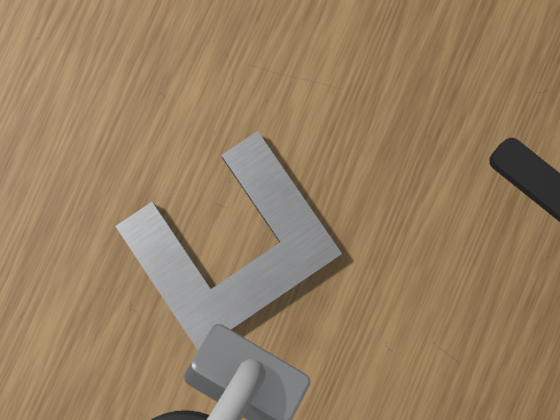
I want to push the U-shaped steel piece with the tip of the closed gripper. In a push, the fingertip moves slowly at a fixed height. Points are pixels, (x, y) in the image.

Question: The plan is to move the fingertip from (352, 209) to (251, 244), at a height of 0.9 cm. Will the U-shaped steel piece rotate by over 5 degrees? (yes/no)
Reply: no
